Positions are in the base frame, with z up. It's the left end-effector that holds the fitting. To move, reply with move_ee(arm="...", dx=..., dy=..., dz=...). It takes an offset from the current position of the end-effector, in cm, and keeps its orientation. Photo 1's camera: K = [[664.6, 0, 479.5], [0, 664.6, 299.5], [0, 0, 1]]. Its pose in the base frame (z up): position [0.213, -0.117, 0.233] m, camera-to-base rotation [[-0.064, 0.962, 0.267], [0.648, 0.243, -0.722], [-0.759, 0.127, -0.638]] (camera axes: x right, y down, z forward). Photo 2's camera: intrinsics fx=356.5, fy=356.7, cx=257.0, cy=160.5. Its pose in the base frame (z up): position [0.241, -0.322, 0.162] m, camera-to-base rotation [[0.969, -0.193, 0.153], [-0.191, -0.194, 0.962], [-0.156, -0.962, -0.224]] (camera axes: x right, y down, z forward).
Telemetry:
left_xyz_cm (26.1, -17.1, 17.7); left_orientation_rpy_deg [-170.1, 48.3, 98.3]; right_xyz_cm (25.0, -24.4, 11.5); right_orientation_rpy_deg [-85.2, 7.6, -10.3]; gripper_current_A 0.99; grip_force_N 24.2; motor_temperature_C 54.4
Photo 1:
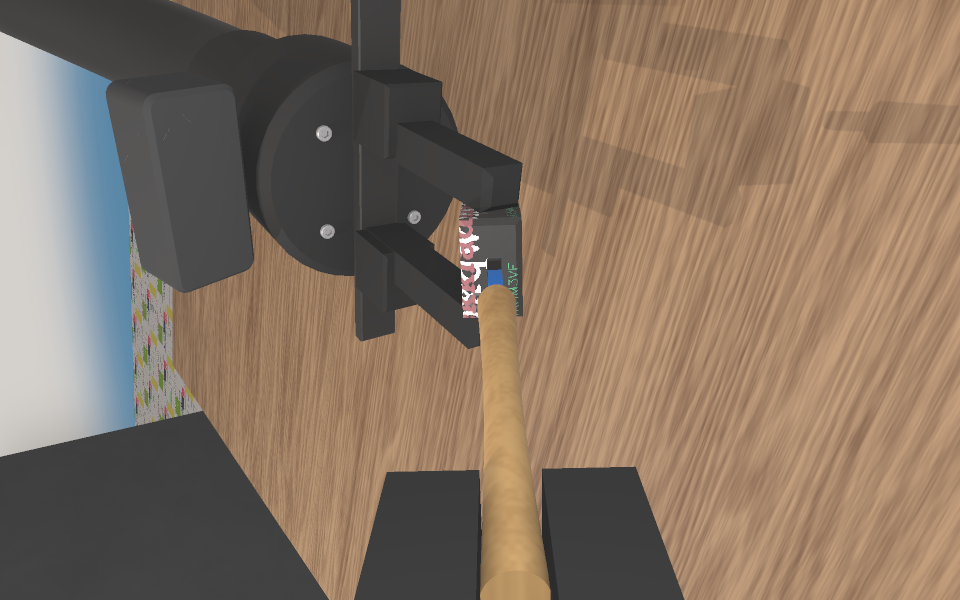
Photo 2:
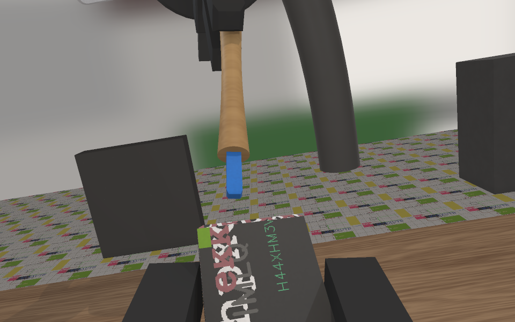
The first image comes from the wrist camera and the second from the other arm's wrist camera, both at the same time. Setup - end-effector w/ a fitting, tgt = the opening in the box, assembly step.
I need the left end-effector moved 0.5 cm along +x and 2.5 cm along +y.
move_ee(arm="left", dx=0.5, dy=2.5, dz=0.0)

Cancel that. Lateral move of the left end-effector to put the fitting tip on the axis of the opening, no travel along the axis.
move_ee(arm="left", dx=0.1, dy=0.0, dz=0.0)
